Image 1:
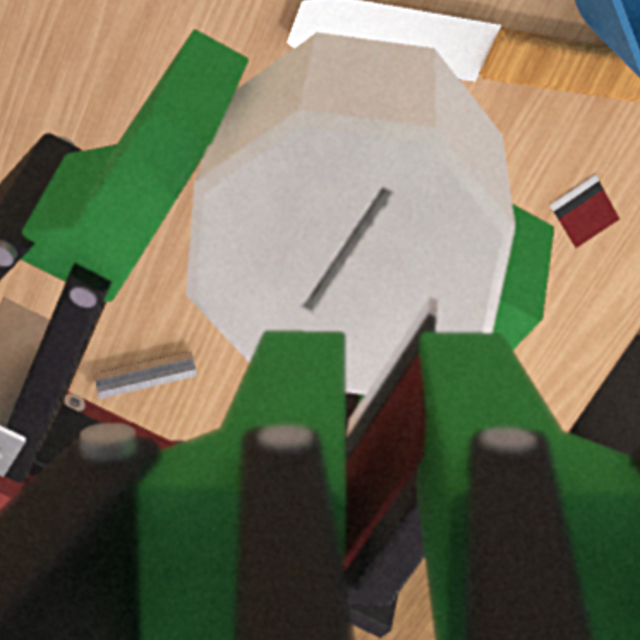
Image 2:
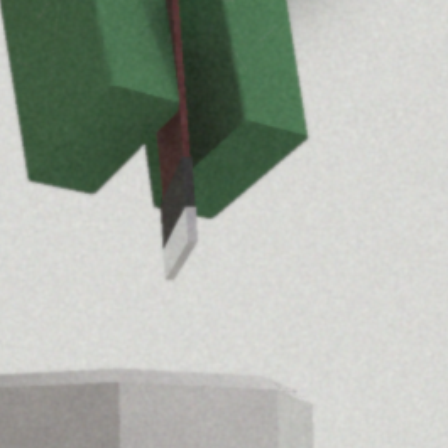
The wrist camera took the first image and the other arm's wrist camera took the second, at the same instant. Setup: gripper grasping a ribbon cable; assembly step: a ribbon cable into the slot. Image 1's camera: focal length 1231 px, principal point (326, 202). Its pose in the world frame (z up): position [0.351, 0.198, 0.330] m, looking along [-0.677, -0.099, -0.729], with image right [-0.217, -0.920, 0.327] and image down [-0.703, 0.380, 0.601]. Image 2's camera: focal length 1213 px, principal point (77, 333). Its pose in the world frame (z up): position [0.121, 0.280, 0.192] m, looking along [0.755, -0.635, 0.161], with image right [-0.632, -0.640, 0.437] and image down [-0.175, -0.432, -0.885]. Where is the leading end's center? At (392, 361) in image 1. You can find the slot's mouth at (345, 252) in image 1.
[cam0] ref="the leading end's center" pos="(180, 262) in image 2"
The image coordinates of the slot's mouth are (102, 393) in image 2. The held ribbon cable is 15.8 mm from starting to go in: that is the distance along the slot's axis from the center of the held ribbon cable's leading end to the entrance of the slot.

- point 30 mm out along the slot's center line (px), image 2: (101, 157)
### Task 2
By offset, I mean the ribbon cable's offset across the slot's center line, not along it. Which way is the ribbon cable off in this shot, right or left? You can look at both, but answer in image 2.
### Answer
It's off to the right.
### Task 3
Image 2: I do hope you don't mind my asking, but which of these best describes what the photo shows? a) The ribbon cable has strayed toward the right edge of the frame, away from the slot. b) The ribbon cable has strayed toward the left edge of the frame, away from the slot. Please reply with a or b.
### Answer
a
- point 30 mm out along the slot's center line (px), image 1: (331, 379)
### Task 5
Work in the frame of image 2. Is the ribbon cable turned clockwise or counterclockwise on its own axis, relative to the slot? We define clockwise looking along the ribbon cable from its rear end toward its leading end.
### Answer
counterclockwise
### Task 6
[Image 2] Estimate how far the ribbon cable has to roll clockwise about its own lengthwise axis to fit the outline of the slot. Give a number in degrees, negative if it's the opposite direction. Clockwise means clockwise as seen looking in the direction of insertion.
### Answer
3
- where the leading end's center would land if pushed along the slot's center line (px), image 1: (395, 297)
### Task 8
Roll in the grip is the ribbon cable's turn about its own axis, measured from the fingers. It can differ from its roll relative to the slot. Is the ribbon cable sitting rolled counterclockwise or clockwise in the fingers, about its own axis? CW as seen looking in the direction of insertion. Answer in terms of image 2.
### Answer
clockwise
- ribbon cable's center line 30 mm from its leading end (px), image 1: (372, 515)
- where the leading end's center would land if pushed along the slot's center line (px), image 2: (182, 391)
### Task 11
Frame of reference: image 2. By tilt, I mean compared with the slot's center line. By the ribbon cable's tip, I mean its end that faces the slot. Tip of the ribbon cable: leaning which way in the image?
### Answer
Right
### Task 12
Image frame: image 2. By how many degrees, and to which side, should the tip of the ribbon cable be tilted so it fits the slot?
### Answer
3° to the left
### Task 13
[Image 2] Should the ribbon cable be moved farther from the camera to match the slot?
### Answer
Yes
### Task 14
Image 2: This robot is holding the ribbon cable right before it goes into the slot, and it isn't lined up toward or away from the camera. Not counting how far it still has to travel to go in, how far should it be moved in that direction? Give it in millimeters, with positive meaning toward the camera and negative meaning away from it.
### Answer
-2 mm
